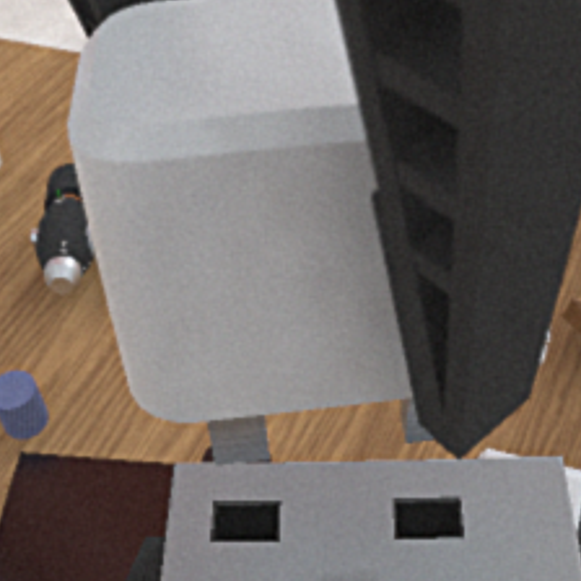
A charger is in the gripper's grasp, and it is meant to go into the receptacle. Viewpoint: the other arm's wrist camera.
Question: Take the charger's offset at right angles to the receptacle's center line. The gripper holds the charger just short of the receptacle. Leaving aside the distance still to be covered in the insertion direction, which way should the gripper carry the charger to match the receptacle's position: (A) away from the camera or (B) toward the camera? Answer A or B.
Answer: B

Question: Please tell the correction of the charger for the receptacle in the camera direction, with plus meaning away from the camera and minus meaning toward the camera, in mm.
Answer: -5 mm

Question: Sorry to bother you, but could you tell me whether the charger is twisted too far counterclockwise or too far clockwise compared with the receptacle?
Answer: Counterclockwise

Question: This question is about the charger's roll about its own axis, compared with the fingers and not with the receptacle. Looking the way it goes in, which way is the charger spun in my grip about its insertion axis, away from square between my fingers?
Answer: Clockwise
